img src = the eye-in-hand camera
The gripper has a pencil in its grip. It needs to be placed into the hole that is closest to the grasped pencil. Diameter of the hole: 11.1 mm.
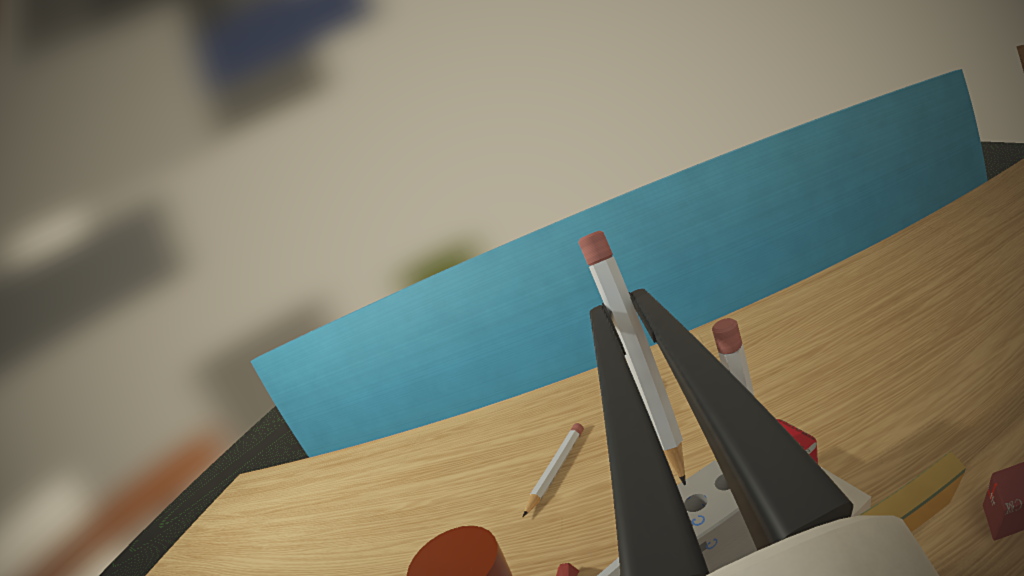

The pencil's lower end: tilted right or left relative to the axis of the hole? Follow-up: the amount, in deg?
right, 1.0°

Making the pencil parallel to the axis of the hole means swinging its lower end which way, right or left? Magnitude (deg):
left, 1.0°

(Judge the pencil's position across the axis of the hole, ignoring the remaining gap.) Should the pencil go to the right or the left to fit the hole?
It should go to the right.

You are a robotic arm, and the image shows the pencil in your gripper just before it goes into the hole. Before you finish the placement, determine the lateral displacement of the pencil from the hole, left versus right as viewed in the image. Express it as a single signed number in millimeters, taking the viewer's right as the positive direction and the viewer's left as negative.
-2 mm

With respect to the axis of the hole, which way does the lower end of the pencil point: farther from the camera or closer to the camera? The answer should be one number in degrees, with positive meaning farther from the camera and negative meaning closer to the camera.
-13.1
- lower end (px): (684, 484)
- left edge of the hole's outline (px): (683, 506)
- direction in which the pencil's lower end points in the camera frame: [0.38, 0.92, -0.03]
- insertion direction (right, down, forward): [0.41, 0.89, 0.20]
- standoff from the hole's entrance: 13 mm
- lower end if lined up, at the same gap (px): (689, 483)
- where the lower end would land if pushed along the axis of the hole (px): (690, 504)
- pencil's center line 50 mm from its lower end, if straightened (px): (654, 392)
